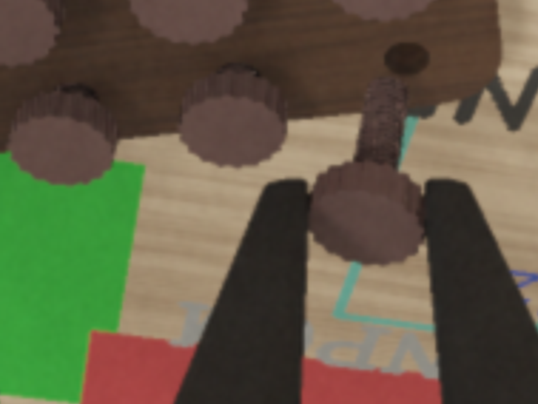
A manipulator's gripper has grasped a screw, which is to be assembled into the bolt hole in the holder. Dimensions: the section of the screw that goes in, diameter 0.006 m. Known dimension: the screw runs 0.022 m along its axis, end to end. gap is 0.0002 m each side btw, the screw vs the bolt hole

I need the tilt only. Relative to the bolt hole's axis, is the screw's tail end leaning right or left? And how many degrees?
9.4° left
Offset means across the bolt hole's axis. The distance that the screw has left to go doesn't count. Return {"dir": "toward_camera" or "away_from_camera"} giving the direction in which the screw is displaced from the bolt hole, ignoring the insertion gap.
{"dir": "away_from_camera"}
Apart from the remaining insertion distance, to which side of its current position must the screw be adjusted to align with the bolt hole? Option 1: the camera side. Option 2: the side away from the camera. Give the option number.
1
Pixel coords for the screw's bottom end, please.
(388, 90)
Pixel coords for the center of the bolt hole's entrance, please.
(406, 59)
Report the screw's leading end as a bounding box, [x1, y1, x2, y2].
[367, 75, 410, 105]
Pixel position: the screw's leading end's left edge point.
(367, 89)
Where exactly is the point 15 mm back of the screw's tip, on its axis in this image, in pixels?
(373, 179)
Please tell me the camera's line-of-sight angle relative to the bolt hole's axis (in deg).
44.9
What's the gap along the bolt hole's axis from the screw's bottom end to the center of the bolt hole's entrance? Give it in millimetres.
4.2 mm
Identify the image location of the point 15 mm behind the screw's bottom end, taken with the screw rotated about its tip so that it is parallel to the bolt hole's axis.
(392, 180)
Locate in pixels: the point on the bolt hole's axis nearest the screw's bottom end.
(408, 81)
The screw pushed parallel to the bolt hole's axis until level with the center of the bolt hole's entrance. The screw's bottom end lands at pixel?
(387, 68)
